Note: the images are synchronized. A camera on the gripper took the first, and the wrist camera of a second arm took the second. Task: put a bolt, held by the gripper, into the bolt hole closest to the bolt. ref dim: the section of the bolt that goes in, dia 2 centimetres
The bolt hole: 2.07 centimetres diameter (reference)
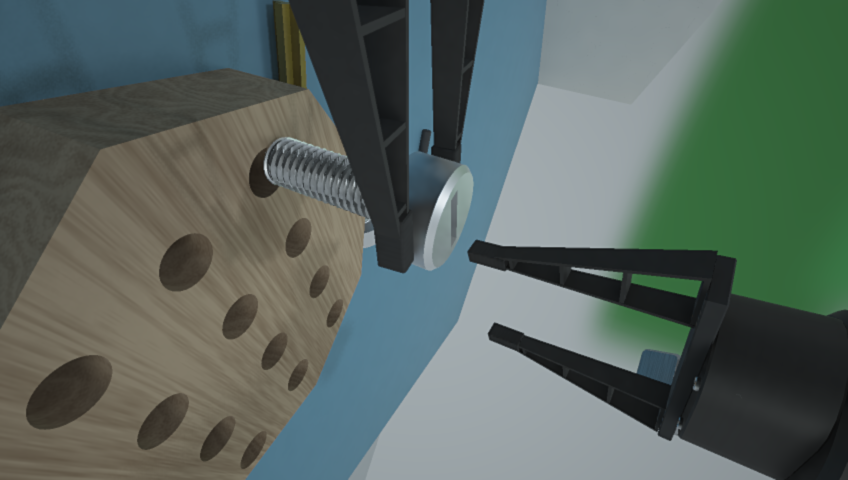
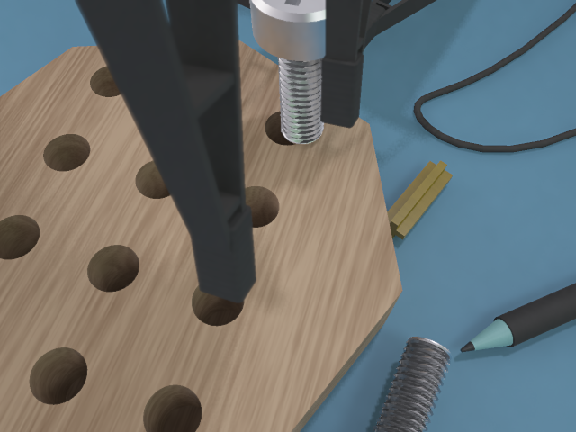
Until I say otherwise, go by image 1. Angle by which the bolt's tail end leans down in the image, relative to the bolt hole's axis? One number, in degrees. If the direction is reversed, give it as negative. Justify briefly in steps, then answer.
Leading end at (280, 160)
50 mm back along its center line: (387, 197)
If it were straight, that would be at (392, 196)
The difference has a component of 2.9 px down in the image
At about 2.72 px/mm, that's 2.9 / 2.72 = 1.1 mm
Its tail end leans asin(1.1 / 50) = 1° that way, so its leading end points up in the image
Answer: 1
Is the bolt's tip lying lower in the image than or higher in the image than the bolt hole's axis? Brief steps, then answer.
Leading end at (280, 160), bolt hole at (267, 172)
Gap along the axis ≈ 0.9 mm
Pushed straight in, it lands at (278, 159)
Its miss has a component of 15.7 px up in the image
Scale that way ≈ 2.51 px/mm
Offset = 15.7 / 2.51 = 6.3 mm
Answer: Higher
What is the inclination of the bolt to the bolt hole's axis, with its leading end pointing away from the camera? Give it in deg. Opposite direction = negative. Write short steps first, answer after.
Leading end at (280, 160)
50 mm back along its center line: (387, 197)
If it were straight, that would be at (392, 196)
The difference has a component of 3.9 px towards the camera
At about 0.93 px/mm, that's 3.9 / 0.93 = 4.2 mm
Its tail end leans asin(4.2 / 50) = 5° that way, so its leading end points away from the camera
Answer: 5
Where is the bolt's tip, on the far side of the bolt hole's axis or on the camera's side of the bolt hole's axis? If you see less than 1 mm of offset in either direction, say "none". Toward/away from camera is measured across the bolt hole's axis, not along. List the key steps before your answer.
Image 1: leading end at (280, 160), bolt hole at (267, 172)
Image 2: leading end at (302, 129), bolt hole at (286, 127)
Let g be the gap along the axis, d the offset away from image 1's camera, and s the offset downward in image 1
s ≈ -6.3 mm
In image 1 it looks 3.1 mm out along the axis: 0.8 g + 0.6 d + 0.01 s = 3.1
In image 2 it looks -0.7 mm out along the axis: 0.62 g - 0.74 d - 0.27 s = -0.7
Solving: g = 0.9 mm, d = 4.0 mm
Answer: Far side
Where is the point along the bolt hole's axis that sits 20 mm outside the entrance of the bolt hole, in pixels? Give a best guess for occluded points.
(310, 187)
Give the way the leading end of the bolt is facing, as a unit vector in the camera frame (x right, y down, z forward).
[-0.89, -0.34, 0.31]
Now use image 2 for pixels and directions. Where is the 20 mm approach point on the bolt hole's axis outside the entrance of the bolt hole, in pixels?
(287, 99)
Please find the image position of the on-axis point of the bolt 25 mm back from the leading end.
(302, 90)
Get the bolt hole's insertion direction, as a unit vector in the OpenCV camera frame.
[-0.02, 0.48, 0.87]
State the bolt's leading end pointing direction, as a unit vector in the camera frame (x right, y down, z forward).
[0.02, 0.55, 0.84]
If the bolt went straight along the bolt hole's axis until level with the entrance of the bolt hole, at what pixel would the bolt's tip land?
(302, 131)
